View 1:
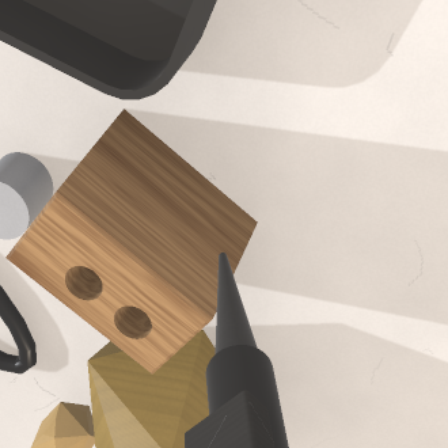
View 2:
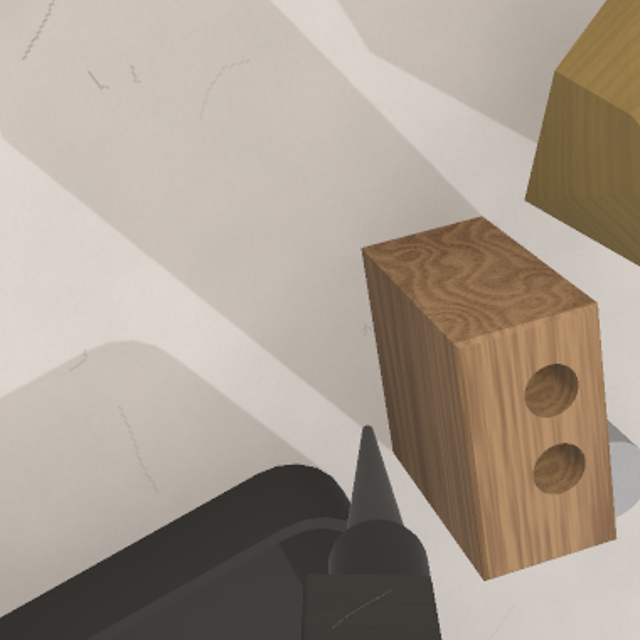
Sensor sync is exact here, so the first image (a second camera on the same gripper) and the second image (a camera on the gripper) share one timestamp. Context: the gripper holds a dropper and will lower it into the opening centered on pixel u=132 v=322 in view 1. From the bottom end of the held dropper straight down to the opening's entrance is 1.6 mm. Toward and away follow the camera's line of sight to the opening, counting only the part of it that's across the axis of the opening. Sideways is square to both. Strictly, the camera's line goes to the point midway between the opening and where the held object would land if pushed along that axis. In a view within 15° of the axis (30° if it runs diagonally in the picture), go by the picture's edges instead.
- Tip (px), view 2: (367, 430)
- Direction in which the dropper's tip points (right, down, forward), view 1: [0.01, -0.56, 0.83]
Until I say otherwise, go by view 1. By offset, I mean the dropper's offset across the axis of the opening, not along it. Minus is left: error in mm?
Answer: 12 mm
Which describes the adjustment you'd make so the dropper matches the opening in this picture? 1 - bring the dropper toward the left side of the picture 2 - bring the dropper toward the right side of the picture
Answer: 1
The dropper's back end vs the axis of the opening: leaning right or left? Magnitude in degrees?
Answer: Right, 14°
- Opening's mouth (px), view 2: (551, 390)
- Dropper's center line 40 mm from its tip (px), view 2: (375, 533)
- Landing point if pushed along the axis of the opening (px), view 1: (224, 252)
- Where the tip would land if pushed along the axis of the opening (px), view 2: (364, 426)
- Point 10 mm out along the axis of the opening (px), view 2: (578, 416)
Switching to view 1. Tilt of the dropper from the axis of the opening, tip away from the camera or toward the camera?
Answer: Away
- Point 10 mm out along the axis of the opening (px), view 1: (119, 345)
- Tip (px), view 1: (222, 256)
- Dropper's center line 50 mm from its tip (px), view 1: (239, 374)
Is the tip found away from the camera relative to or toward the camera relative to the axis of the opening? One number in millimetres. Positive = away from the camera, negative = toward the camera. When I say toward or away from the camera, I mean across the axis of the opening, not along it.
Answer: -32
